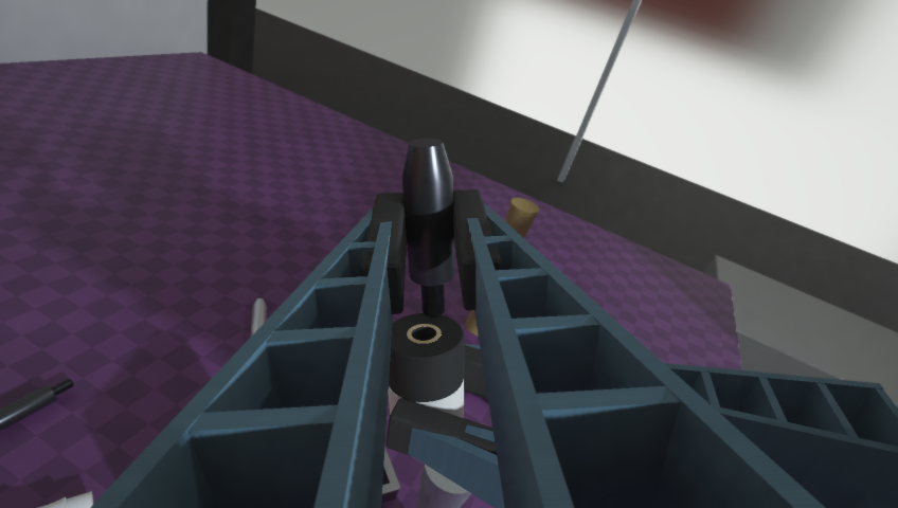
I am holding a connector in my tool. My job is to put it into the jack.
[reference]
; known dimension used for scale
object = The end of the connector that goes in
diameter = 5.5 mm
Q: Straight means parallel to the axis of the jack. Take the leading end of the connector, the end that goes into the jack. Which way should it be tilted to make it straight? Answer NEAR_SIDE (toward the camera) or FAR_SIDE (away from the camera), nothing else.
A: NEAR_SIDE
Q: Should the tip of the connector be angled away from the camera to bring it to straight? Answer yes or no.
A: no
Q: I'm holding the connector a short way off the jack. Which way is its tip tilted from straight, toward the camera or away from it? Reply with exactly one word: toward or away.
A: away
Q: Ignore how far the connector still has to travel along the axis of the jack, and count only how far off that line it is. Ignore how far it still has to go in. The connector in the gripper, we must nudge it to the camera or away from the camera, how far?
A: To the camera, 8.3 mm.
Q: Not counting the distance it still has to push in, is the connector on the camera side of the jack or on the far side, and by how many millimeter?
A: On the far side, 8.3 mm.
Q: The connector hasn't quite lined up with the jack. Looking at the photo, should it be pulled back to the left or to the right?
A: It should be pulled back to the left.
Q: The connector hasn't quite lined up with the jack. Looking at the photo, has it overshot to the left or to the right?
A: It has overshot to the right.
